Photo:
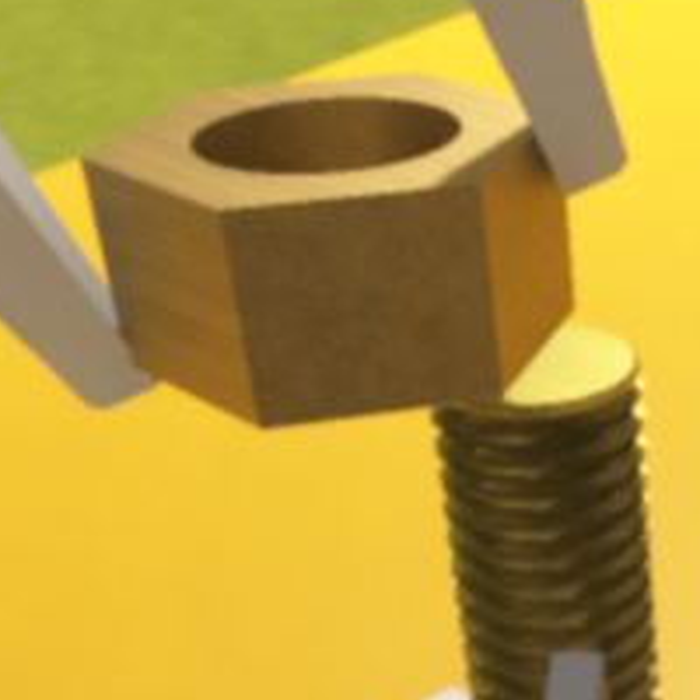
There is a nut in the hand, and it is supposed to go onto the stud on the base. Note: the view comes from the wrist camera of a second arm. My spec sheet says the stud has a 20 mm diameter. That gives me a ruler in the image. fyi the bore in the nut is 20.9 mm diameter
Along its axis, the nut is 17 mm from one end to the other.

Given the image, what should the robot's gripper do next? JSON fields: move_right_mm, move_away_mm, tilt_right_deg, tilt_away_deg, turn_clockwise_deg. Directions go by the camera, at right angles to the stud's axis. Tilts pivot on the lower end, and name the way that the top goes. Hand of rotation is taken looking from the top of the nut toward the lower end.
{"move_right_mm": 14.7, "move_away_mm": 8.1, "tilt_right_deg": 0, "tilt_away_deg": 0, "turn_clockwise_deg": 0}

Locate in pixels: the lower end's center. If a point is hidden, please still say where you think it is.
(359, 338)

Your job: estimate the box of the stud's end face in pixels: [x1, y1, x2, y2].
[433, 324, 633, 404]

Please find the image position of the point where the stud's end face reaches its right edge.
(632, 354)

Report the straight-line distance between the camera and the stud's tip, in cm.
16.6 cm

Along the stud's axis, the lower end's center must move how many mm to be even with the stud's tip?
7 mm

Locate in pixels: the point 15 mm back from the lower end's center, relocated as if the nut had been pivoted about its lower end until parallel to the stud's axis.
(331, 159)

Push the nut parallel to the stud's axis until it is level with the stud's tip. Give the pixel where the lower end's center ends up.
(370, 414)
